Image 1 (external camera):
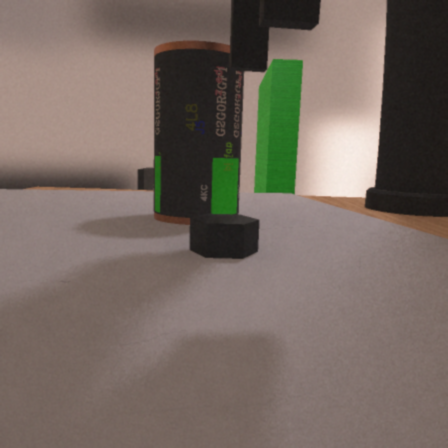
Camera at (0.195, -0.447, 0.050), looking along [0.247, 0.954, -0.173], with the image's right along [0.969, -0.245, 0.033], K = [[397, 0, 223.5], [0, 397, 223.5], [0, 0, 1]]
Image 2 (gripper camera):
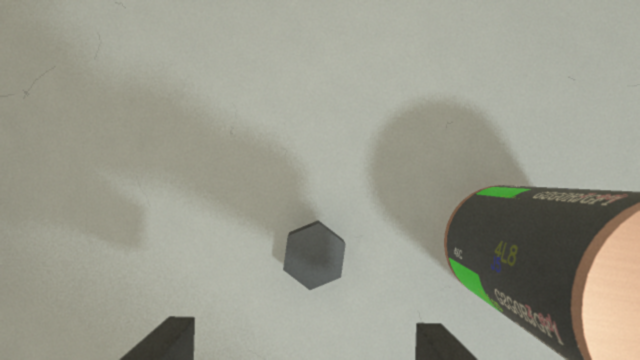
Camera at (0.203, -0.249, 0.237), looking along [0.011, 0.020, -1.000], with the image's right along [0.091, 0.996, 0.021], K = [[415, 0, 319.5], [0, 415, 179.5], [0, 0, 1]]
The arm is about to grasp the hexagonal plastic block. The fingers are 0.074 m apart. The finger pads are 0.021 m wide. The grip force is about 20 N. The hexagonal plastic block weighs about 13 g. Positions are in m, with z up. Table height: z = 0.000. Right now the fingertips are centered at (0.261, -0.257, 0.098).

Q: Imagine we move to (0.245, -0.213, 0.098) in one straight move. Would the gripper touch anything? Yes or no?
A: Yes

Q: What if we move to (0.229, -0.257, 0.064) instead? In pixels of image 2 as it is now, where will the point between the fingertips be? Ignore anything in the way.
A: (299, 238)
